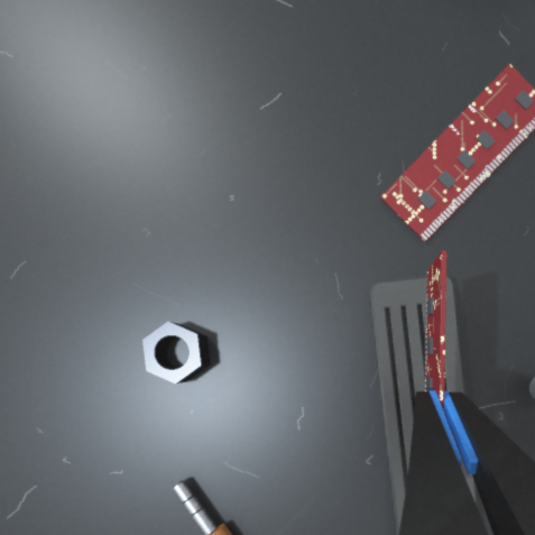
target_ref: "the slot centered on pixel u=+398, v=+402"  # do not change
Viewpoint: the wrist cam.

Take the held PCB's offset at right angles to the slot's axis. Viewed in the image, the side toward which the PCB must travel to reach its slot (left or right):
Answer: Left
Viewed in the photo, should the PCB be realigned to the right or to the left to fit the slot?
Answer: Left
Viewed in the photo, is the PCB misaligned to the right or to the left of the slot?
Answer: Right
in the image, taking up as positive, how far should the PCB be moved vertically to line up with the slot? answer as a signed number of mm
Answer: -8.5 mm
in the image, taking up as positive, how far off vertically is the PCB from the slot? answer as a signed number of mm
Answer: +8.5 mm
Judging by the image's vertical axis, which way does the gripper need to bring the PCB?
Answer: Down
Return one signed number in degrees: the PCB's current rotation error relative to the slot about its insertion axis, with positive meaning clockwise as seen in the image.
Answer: 7
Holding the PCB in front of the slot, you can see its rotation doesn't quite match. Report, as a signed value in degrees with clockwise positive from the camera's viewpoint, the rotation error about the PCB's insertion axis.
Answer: +7 degrees
